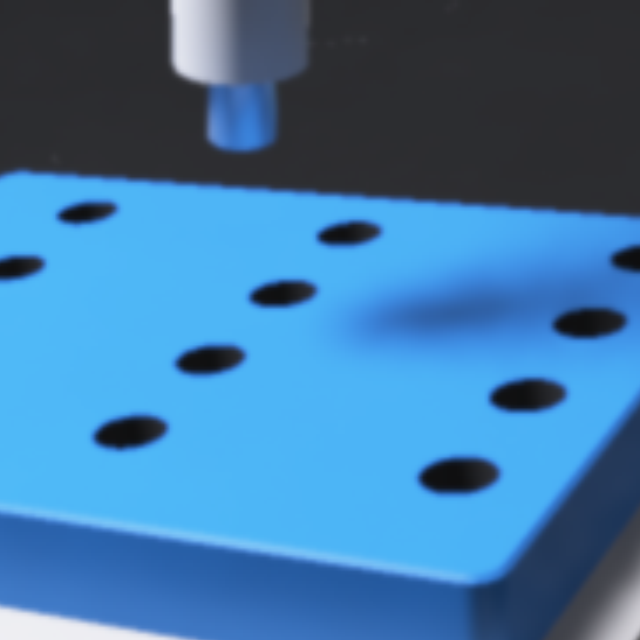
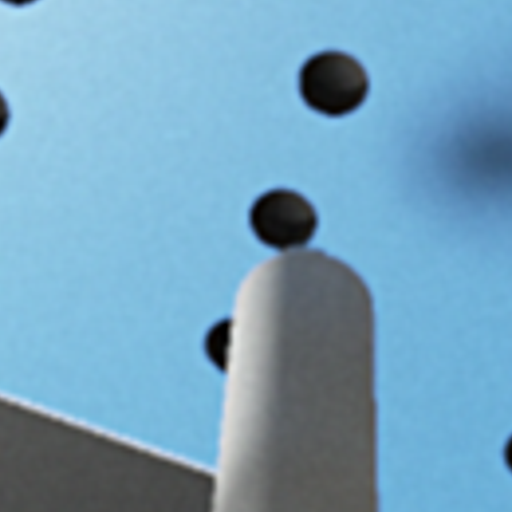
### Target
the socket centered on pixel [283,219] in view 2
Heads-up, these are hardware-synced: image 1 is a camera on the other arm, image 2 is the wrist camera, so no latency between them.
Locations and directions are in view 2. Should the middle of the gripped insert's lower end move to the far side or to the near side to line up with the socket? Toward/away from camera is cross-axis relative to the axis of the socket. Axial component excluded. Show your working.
View 2: tip at [306, 274], socket at [283, 219]
View 1: tip at [242, 138], socket at [210, 359]
Let g be the gap along the axis, d the offset away from view 2's camera, and s the offset to the right in view 2
s ≈ 3.2 mm
In view 2 it looks 3.7 mm out along the axis: 0.45 g + 0.89 d - 0.02 s = 3.7
In view 1 it looks 17.6 mm out along the axis: 0.91 g - 0.36 d - 0.19 s = 17.6
Solving: g = 18.1 mm, d = -4.9 mm
=> far side
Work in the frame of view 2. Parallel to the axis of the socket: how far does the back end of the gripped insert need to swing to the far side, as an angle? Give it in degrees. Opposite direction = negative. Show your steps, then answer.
If it were straight, the gripped insert would be seen about 28° from end-on
It's seen about 27° from end-on
Its back end leans 28 - 27 = 1° to the near side, so its tip points to the far side
=> 1
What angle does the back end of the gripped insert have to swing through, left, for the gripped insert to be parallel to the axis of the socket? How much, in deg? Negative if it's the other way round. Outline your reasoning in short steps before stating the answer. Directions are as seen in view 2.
Tip at [306, 274]
30 mm back along its center line: [298, 476]
If it were straight, that would be at [252, 473]
The difference has a component of 44.4 px right
At about 14.72 px/mm, that's 44.4 / 14.72 = 3.0 mm
Its back end leans asin(3.0 / 30) = 6° that way, so its tip points left
=> 6
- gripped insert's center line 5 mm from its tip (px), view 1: [241, 78]
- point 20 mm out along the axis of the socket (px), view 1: [180, 135]
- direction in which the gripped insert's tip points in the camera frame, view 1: [0.02, 0.79, 0.61]
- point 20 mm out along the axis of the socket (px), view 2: [250, 325]
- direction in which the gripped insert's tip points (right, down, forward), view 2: [0.10, -0.42, 0.90]
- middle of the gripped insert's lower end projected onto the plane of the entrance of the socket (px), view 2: [331, 182]
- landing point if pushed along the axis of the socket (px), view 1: [266, 338]
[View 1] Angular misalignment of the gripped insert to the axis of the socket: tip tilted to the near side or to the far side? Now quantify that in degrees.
1 degree to the far side
